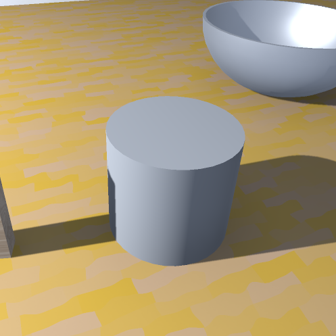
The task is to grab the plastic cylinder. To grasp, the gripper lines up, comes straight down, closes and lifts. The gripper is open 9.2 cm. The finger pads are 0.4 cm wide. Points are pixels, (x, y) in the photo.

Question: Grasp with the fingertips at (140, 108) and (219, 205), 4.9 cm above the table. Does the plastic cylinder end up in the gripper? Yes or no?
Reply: Yes
